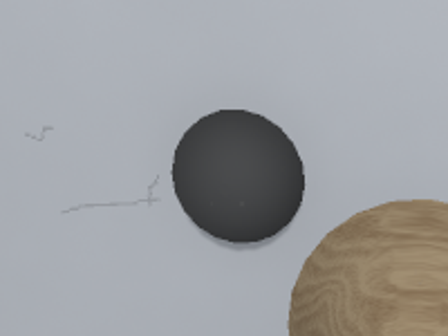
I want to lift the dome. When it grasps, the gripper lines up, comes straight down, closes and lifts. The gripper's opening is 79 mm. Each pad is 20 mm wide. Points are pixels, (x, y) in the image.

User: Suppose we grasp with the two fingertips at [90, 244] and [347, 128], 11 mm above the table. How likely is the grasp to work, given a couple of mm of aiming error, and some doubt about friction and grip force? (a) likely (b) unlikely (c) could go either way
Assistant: c
